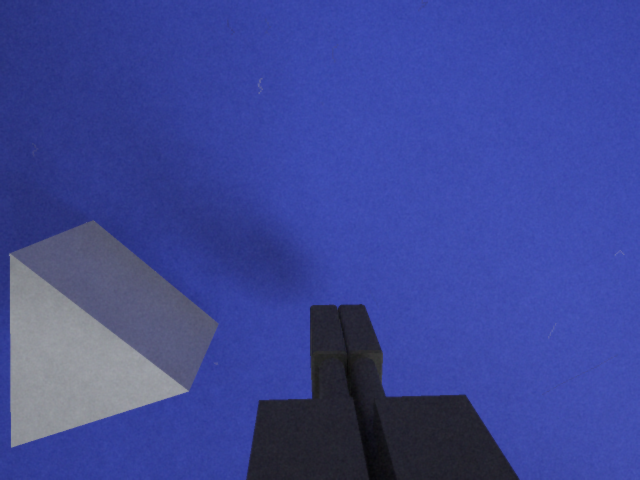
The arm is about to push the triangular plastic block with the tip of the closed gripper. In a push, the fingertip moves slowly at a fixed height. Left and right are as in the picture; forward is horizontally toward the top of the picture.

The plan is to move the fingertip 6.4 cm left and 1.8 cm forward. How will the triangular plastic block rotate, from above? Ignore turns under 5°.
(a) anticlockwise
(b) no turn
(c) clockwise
a

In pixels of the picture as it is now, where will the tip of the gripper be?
[104, 271]

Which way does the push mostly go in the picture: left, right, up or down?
left
